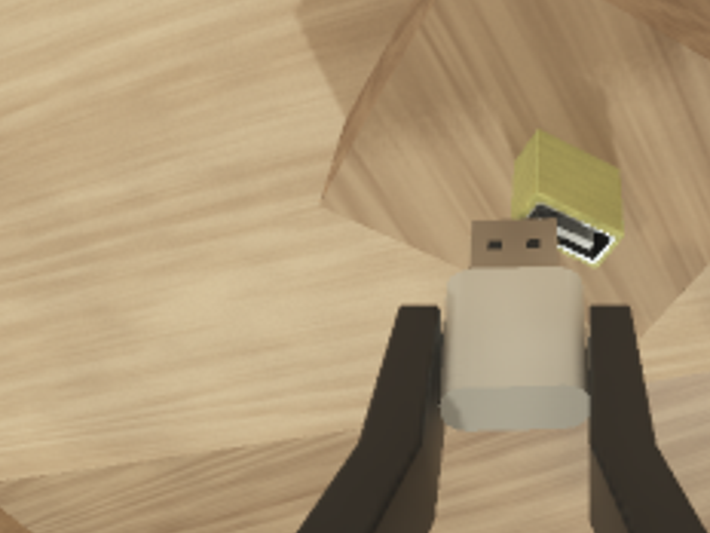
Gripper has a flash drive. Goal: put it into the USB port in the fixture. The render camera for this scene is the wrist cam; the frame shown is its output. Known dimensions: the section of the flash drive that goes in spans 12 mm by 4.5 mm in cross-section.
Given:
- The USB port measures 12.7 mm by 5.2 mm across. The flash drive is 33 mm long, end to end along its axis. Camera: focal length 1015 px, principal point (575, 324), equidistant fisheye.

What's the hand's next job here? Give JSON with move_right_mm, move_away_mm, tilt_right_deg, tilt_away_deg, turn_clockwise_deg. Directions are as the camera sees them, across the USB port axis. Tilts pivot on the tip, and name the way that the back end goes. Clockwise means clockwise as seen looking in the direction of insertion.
{"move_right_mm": 7.6, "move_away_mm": 4.7, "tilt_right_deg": -2, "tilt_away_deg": -1, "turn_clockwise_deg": 32}
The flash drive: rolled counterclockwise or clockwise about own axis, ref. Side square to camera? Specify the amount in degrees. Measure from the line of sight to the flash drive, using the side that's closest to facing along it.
2 degrees counterclockwise
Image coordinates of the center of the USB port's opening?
(567, 232)
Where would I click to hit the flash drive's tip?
(514, 230)
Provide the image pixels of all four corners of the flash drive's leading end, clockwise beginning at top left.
(471, 219), (556, 216), (557, 241), (473, 244)
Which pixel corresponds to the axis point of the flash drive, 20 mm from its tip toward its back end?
(514, 331)
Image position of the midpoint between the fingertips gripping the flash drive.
(516, 350)
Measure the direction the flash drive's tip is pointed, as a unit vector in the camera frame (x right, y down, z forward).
[-0.04, -0.70, 0.71]
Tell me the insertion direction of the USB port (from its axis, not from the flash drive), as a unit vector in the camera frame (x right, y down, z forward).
[-0.01, -0.70, 0.72]
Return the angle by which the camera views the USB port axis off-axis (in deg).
39
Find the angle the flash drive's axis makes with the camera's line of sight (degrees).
40
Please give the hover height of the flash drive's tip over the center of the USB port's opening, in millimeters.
6
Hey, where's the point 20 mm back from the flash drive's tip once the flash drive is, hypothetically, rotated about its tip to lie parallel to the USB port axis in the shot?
(508, 329)
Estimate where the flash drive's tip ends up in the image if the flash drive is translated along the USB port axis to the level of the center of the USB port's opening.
(516, 206)
